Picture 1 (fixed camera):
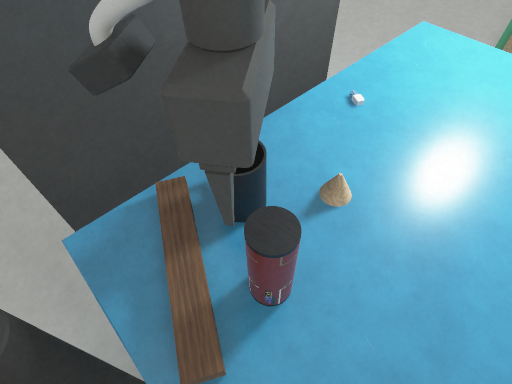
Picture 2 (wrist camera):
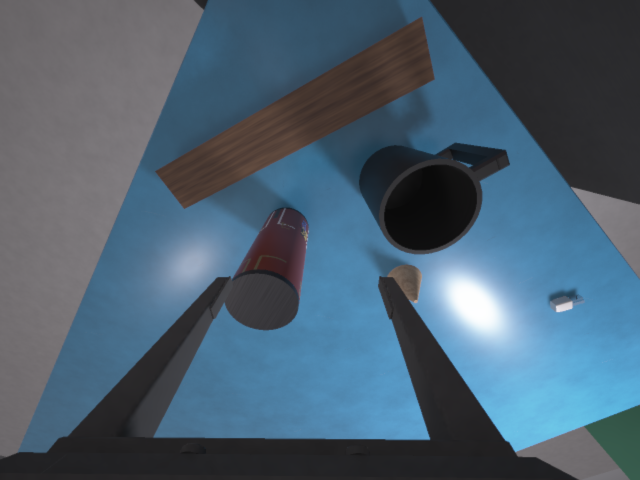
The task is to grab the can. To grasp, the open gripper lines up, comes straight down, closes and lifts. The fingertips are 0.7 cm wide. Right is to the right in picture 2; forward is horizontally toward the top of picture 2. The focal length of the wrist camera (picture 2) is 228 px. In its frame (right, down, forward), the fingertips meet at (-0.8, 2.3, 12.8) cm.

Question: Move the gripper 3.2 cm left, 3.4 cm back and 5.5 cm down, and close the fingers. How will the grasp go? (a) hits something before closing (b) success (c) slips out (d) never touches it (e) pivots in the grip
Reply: b

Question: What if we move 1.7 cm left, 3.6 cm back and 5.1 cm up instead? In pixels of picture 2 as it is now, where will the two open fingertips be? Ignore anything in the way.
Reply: (164, 420) and (354, 421)

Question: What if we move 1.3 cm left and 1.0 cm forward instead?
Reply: (204, 266) and (356, 265)
